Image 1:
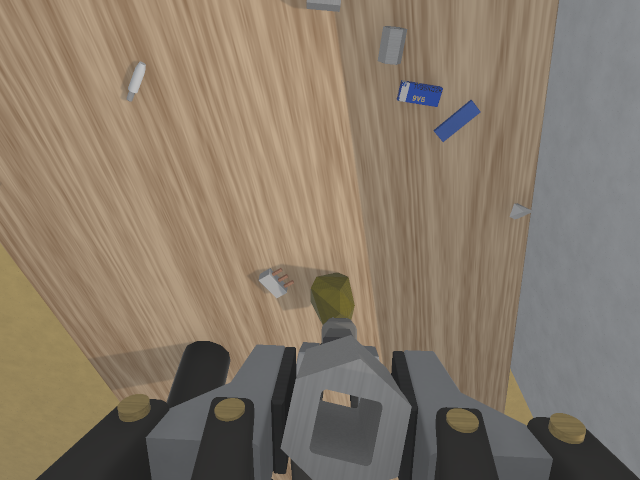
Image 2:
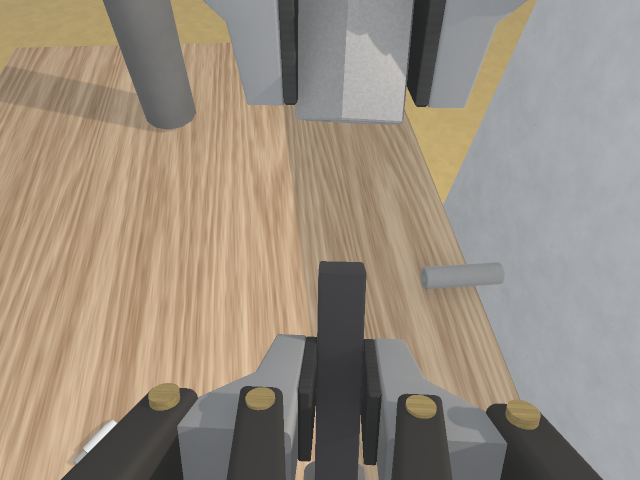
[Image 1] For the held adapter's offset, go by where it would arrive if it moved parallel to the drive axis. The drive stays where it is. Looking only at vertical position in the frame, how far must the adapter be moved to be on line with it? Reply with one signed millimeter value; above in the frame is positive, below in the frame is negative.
+3.1 mm
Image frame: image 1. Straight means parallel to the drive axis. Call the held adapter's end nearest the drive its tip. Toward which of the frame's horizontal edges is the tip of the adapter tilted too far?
Toward the top edge
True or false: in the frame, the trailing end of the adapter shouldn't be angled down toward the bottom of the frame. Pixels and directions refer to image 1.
True
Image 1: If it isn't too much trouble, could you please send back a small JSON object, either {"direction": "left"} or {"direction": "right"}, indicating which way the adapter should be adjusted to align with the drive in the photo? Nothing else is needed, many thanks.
{"direction": "left"}
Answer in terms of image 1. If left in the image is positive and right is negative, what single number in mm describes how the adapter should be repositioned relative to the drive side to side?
+0.8 mm
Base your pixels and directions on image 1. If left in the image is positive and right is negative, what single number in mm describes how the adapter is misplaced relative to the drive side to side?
-0.8 mm
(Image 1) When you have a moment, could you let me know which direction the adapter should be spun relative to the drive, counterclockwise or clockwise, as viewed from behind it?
Counterclockwise
